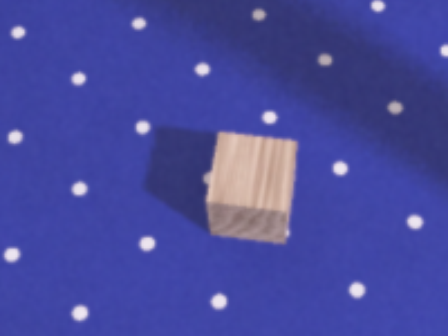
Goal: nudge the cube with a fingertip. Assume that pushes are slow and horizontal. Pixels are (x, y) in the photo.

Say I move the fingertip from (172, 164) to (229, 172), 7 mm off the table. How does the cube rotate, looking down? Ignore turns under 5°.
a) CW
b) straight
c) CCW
a
